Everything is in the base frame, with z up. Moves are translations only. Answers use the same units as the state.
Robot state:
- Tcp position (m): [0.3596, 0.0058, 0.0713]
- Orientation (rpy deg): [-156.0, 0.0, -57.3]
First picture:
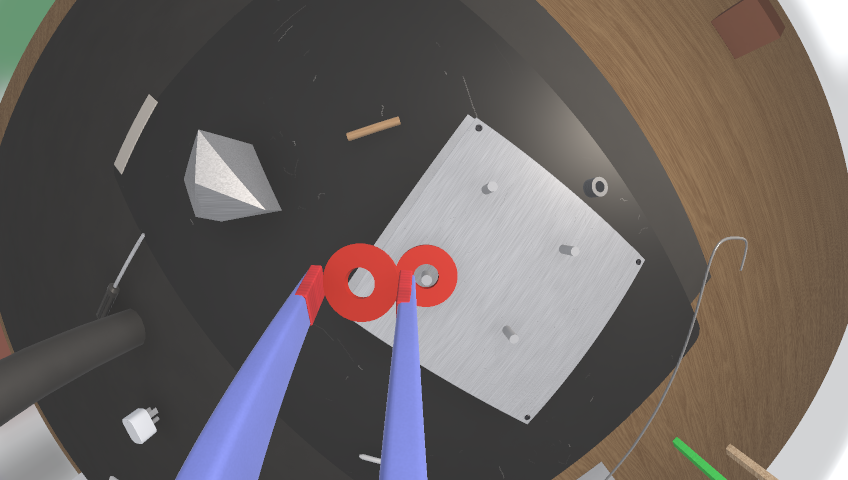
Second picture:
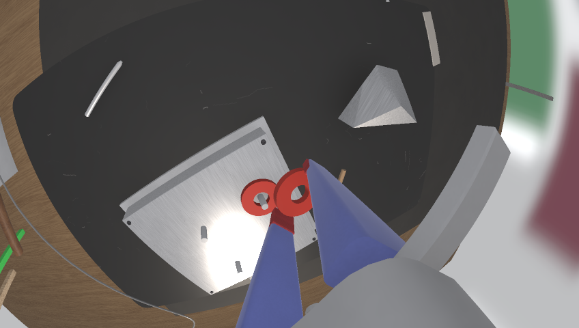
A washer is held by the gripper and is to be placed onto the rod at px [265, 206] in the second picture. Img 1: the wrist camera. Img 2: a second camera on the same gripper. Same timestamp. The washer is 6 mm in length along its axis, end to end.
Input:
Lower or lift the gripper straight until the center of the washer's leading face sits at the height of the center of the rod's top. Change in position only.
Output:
[0.0000, 0.0000, -0.0237]
